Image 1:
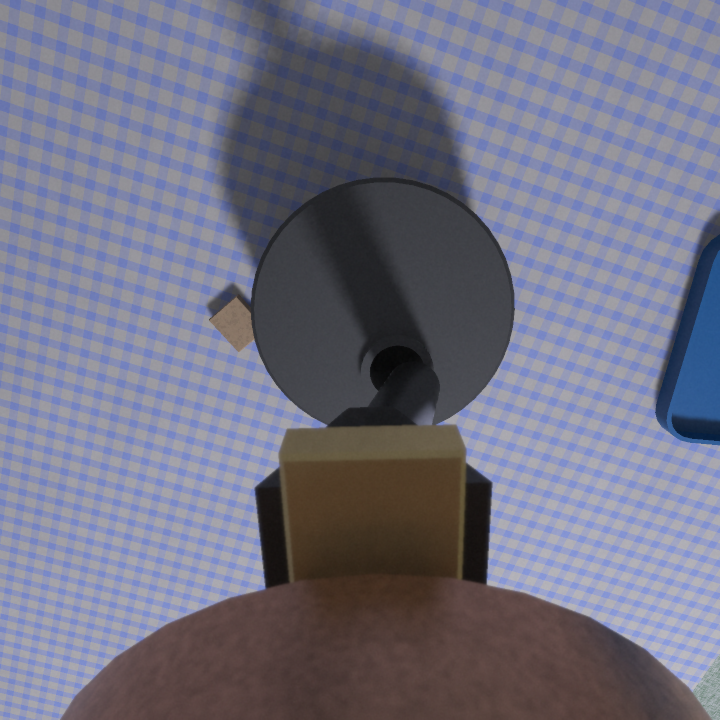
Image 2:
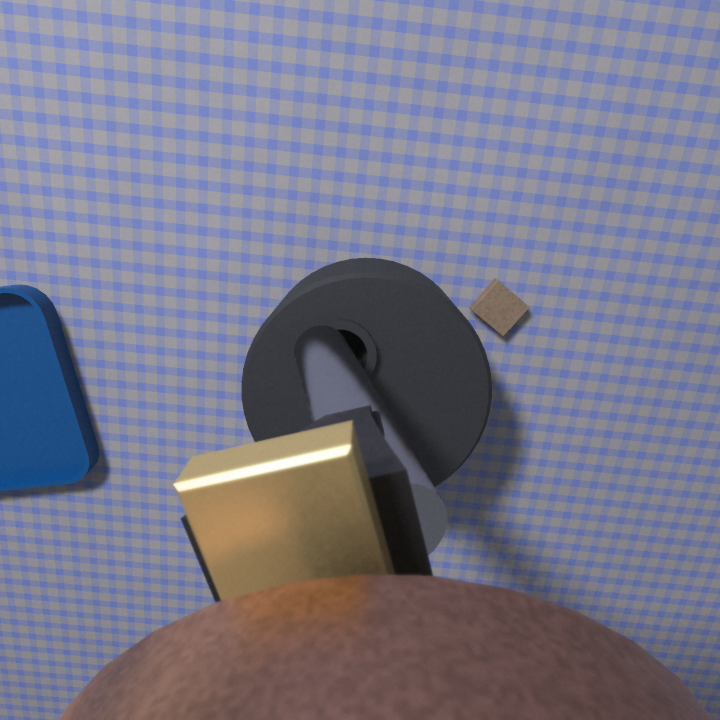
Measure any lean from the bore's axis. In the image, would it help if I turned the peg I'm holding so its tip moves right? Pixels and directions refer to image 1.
No
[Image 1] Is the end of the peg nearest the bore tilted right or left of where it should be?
right
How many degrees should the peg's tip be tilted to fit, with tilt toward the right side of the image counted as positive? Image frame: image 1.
-10°
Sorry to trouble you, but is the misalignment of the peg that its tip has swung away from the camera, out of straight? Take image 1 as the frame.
Yes
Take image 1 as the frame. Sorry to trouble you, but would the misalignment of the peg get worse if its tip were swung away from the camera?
Yes
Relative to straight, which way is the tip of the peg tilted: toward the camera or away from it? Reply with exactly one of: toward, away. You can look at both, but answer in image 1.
away
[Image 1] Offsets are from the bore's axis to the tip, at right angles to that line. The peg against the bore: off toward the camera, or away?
away
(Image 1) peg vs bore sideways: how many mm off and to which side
5.3 mm, right
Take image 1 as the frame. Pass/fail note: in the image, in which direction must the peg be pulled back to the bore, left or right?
Left
